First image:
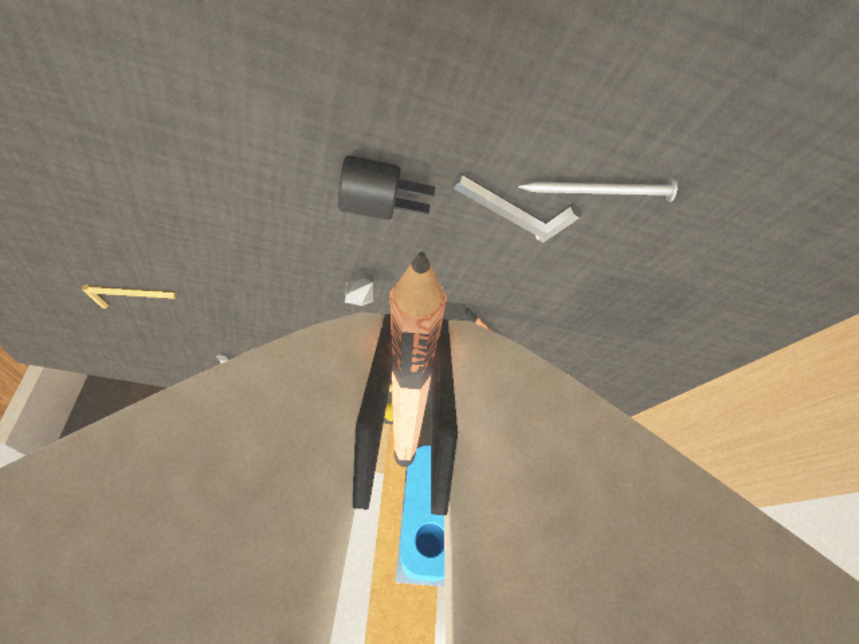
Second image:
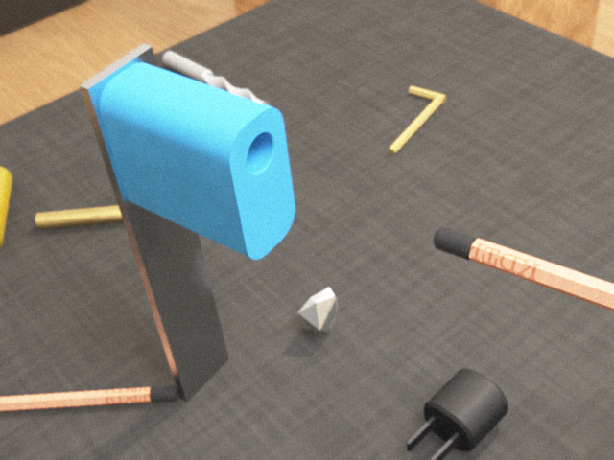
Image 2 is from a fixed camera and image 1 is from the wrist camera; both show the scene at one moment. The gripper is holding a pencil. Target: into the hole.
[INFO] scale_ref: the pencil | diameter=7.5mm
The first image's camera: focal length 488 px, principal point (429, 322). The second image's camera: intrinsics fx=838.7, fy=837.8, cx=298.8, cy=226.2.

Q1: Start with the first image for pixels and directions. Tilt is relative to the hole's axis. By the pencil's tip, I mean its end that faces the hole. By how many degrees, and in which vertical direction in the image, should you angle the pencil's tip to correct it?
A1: 5° down
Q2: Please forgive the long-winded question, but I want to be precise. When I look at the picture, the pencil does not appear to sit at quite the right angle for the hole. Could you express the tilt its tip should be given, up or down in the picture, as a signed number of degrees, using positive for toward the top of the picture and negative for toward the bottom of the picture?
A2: -5°
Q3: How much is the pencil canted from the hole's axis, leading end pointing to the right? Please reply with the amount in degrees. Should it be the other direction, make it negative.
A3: -1
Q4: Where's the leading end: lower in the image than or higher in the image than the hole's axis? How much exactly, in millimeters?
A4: 21.6 mm higher
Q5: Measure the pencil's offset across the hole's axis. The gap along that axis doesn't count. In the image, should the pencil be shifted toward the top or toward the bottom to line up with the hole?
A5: Toward the bottom
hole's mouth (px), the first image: (430, 539)
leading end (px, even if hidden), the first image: (404, 456)
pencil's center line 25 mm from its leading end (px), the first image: (405, 442)
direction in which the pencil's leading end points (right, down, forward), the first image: [-0.06, 0.42, 0.90]
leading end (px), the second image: (437, 236)
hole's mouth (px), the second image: (260, 153)
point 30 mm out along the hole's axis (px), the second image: (336, 182)
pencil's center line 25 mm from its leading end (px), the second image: (509, 261)
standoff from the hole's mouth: 58.1 mm
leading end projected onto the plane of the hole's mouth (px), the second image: (292, 179)
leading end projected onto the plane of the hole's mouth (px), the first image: (404, 488)
